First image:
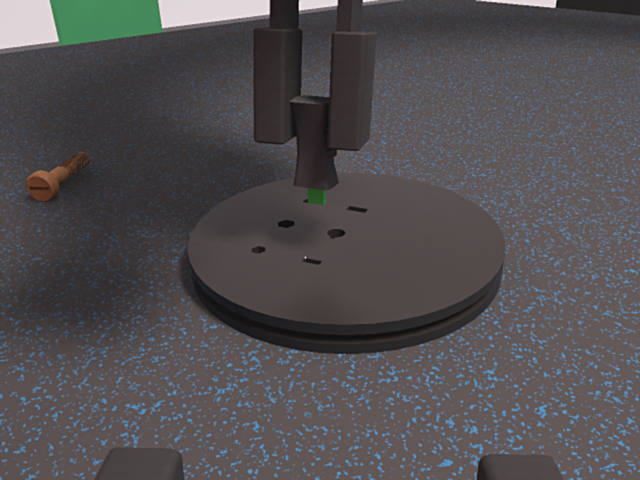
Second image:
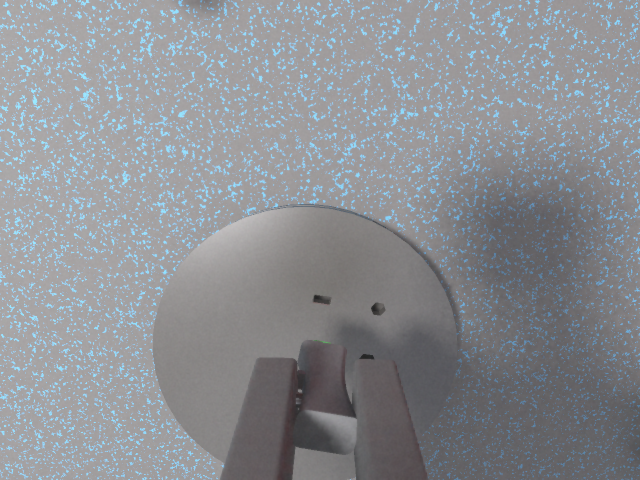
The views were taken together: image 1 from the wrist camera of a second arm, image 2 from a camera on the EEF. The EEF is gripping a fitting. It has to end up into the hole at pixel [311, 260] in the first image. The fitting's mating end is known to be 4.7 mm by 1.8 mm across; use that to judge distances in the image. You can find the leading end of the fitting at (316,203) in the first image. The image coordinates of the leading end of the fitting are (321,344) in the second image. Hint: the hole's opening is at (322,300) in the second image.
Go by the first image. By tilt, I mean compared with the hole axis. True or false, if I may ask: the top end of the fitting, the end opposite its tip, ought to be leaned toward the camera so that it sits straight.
True
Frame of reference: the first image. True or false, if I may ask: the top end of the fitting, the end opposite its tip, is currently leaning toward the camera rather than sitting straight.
False
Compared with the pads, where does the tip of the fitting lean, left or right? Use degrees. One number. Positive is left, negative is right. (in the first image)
-2
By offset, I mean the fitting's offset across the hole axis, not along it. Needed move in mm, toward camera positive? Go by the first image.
5.6 mm
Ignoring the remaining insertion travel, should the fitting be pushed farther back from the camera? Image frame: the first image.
No.
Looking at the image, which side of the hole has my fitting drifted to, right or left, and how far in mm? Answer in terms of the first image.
Right, 1.9 mm
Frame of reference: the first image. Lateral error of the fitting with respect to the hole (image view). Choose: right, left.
Right
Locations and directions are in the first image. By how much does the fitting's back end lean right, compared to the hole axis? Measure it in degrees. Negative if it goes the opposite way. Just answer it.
-1
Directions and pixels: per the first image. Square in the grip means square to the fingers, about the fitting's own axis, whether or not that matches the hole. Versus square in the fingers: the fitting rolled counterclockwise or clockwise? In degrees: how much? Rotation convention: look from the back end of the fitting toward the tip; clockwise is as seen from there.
12° clockwise
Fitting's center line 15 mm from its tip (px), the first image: (314,149)
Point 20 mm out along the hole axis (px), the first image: (309,194)
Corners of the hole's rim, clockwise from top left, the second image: (314,295), (331,297), (330,305), (313,302)
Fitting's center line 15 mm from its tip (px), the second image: (323,382)
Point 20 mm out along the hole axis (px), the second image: (323,332)
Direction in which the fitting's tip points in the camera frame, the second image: [-0.02, -0.23, 0.97]
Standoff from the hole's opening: 14.8 mm
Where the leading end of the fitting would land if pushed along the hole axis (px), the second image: (321,318)
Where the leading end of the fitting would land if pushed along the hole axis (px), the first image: (318,250)
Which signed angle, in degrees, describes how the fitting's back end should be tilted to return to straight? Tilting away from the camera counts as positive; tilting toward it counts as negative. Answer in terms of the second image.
-2°
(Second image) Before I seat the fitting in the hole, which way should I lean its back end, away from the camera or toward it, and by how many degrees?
Toward the camera, by 2 degrees.
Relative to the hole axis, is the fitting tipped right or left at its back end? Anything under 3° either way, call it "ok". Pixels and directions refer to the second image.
ok
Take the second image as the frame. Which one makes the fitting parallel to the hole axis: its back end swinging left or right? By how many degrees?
1° left
